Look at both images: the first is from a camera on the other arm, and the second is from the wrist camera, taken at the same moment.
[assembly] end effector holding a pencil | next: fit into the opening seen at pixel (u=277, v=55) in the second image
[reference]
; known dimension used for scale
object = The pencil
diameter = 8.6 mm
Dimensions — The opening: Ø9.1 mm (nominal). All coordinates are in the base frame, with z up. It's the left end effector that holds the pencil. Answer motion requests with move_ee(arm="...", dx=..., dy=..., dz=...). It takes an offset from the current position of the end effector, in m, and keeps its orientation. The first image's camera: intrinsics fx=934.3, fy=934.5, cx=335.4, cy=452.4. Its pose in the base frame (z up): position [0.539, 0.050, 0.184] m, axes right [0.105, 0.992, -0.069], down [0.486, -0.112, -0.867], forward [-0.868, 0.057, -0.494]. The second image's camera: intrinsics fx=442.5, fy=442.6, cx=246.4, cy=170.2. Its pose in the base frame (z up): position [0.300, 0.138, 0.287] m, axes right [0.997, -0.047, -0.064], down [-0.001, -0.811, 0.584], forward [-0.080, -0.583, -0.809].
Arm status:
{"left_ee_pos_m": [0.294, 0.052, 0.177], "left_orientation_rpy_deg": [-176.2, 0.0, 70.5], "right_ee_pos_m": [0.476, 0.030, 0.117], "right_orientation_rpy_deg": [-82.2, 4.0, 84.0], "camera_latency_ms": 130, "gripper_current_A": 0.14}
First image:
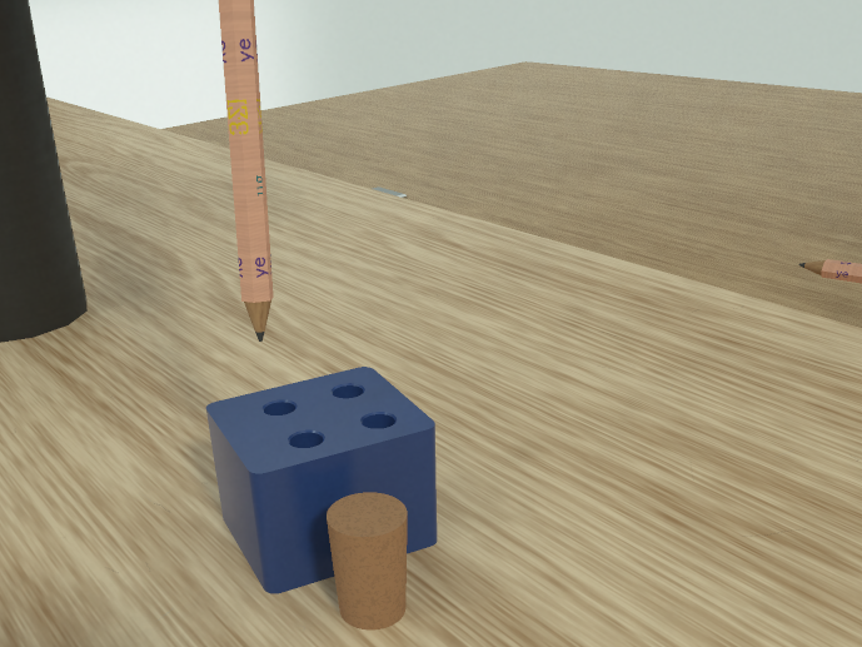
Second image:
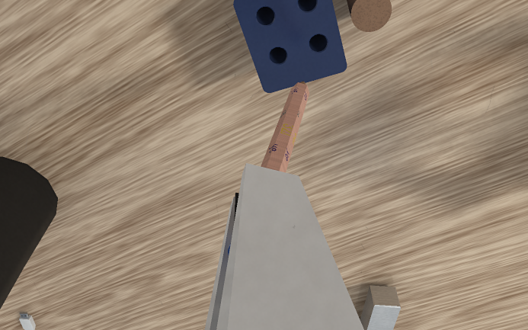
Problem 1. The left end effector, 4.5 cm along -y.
move_ee(arm="left", dx=0.000, dy=-0.045, dz=0.000)
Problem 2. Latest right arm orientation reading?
[-82.2, 4.0, 84.0]
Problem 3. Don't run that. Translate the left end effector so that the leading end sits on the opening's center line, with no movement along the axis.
move_ee(arm="left", dx=-0.012, dy=0.003, dz=0.000)
